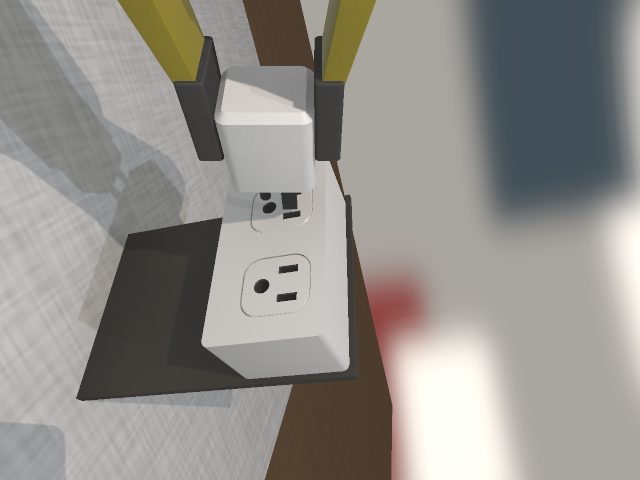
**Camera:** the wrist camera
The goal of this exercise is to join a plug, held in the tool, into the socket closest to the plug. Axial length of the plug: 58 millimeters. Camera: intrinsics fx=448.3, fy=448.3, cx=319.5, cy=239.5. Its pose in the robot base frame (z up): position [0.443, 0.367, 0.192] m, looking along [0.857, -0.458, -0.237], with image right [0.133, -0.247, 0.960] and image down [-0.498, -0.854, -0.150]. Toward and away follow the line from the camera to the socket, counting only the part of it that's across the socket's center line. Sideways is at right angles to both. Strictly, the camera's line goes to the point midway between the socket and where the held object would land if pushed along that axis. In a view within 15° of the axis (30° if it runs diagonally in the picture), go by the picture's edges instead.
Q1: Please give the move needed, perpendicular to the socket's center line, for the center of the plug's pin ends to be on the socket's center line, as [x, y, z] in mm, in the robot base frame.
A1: [-0.3, -0.1, -0.9]
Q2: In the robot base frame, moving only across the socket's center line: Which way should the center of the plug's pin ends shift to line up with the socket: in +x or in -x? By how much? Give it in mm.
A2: -x, 0.3 mm
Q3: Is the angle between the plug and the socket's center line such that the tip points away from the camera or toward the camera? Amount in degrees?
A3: Away, 10 degrees
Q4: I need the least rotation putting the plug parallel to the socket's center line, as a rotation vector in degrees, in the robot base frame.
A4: [-15, -7, -3]
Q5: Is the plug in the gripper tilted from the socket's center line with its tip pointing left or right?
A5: Left
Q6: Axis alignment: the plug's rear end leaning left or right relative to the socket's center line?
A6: Right
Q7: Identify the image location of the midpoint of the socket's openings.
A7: [281, 205]
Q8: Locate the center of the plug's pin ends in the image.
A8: [279, 196]
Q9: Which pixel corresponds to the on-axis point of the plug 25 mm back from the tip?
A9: [274, 157]
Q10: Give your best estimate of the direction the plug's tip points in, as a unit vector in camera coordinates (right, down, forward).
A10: [0.00, 0.53, 0.85]
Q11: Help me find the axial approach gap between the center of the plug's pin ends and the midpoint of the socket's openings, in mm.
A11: 5.6 mm
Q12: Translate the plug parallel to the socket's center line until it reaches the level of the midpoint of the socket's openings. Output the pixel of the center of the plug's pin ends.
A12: [283, 204]
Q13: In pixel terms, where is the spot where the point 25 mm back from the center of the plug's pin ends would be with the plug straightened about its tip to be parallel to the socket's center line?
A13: [256, 157]
